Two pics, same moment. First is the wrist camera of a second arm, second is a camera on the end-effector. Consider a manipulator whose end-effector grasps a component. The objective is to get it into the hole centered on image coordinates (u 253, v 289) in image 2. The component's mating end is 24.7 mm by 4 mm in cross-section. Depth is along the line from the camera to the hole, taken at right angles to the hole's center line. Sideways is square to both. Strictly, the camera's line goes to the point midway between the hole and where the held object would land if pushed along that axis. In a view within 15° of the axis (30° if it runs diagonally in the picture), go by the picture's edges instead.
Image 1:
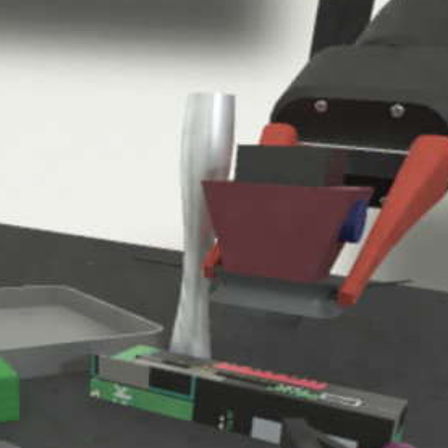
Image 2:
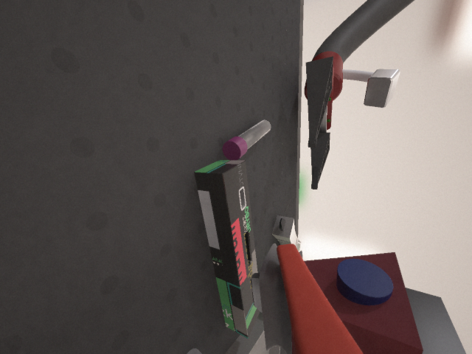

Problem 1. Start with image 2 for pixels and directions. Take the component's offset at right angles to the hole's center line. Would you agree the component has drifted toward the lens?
Yes

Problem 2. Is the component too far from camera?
No
